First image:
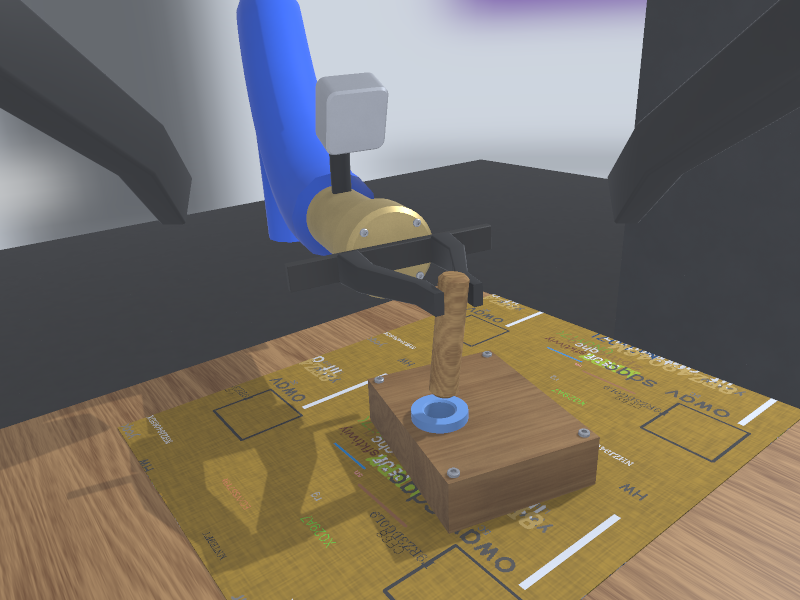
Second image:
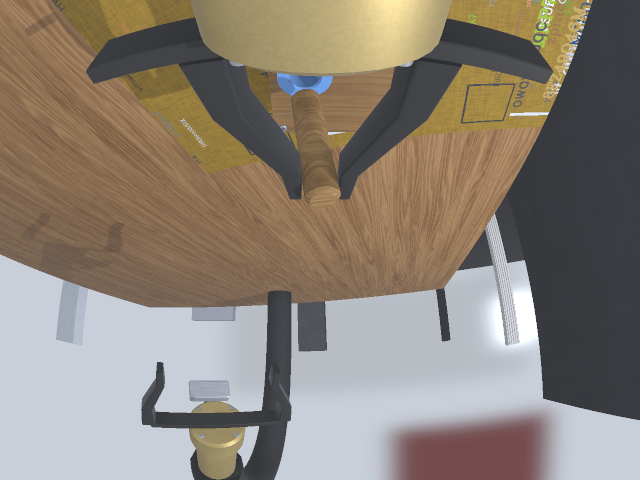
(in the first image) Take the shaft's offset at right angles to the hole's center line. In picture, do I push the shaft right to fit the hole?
No
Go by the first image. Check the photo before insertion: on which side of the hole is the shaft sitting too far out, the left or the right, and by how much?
The right, 2.2 mm
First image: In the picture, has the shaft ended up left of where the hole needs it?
No
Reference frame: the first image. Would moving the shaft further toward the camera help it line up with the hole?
No
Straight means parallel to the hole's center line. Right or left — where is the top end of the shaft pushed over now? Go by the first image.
It is pushed over to the right.
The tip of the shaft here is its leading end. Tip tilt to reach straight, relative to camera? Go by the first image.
3° away from the camera.
